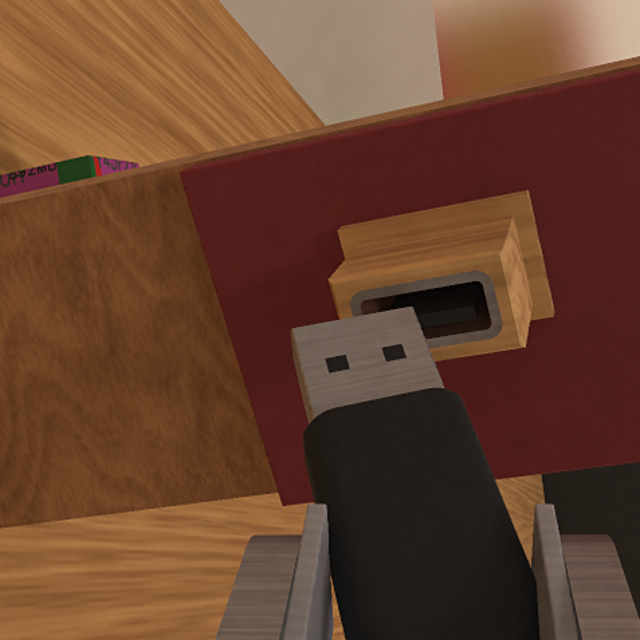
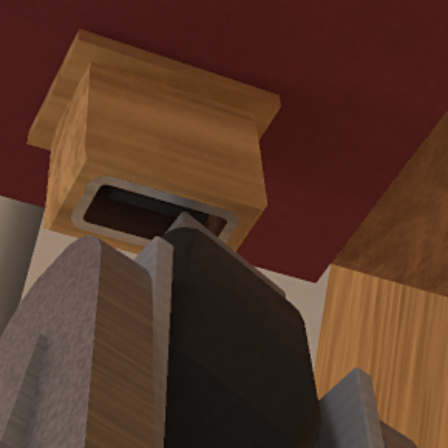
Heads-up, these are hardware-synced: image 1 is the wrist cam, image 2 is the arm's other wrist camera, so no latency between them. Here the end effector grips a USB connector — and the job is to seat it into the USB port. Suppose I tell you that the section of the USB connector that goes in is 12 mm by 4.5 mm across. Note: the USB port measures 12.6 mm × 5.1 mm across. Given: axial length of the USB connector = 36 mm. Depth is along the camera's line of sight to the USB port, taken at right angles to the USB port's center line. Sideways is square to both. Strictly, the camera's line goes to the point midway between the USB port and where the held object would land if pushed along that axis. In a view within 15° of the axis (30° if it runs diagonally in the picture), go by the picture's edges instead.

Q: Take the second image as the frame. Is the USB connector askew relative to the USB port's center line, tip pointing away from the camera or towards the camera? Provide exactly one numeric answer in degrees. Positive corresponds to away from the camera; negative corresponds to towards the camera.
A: +35
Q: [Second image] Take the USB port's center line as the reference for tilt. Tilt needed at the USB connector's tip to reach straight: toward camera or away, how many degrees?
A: Toward, 35°
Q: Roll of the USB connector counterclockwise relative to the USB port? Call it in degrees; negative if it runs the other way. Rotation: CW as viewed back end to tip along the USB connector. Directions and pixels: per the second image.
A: -14
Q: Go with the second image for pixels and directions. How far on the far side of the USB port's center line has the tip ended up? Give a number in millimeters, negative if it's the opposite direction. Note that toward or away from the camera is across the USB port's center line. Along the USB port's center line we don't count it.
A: +3.5
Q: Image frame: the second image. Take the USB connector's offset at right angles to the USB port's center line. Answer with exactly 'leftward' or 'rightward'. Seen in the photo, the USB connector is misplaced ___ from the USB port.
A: rightward
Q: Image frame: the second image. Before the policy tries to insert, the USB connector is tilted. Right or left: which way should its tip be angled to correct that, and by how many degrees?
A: Left, 4 degrees
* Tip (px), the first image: (352, 331)
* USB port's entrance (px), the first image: (425, 314)
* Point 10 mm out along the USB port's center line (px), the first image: (406, 354)
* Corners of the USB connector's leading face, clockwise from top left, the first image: (289, 326), (412, 304), (412, 336), (293, 359)
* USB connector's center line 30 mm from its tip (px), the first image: (442, 618)
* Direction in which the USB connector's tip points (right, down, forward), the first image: [-0.28, -0.62, 0.73]
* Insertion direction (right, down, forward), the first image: [0.16, -0.28, 0.95]
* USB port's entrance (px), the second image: (155, 219)
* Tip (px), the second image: (219, 270)
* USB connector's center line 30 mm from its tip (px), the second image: (207, 394)
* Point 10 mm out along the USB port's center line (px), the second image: (157, 308)
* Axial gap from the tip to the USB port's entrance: 3.3 mm
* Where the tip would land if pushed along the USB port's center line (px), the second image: (217, 242)
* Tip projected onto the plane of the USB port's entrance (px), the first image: (360, 319)
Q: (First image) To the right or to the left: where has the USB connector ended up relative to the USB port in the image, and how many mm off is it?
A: To the left, 5.4 mm
